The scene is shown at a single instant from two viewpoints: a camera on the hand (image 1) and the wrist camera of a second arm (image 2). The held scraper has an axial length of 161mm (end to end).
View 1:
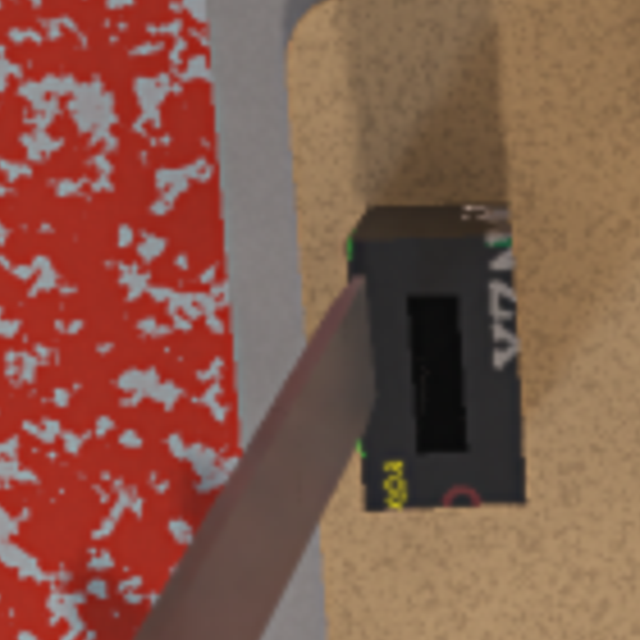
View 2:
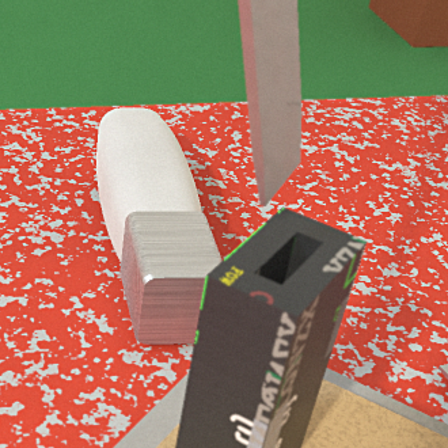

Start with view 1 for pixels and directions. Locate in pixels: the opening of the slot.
(437,374)
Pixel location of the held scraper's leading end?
(365,336)
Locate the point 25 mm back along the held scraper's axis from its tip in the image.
(303,451)
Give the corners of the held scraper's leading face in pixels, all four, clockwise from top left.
(354,275), (364,275), (376,395), (366,395)
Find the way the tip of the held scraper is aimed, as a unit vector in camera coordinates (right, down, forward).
[0.00, -0.45, 0.89]
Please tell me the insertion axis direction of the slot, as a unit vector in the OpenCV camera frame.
[-0.16, -0.22, 0.96]
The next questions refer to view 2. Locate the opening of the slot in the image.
(289,257)
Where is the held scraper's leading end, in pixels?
(280,183)
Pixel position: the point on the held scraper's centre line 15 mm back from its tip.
(274,89)
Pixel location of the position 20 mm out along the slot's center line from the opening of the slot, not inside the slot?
(322,128)
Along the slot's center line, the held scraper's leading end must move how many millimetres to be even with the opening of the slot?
7.9 mm
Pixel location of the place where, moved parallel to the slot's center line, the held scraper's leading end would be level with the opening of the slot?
(269,230)
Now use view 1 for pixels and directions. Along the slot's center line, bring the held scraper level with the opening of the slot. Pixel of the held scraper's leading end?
(369,326)
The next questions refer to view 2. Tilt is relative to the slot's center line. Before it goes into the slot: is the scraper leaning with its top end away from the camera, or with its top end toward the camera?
toward
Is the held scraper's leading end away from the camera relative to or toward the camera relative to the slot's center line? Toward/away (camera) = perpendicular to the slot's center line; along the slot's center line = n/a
away
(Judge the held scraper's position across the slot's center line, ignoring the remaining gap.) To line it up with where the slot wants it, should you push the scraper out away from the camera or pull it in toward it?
Pull in
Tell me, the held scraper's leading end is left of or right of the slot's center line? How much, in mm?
3.7 mm left
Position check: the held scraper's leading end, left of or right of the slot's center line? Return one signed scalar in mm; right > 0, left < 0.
-3.7
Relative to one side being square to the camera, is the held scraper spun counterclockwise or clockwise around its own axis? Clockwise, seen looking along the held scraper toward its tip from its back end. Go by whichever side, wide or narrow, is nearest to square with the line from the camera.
clockwise
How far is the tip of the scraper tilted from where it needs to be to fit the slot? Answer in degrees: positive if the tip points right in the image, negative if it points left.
+13°
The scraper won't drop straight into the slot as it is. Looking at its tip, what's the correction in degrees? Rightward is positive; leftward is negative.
-13°
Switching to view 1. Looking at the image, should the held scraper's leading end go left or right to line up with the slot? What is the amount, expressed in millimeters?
5.6 mm right
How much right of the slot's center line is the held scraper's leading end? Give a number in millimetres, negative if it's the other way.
-5.6
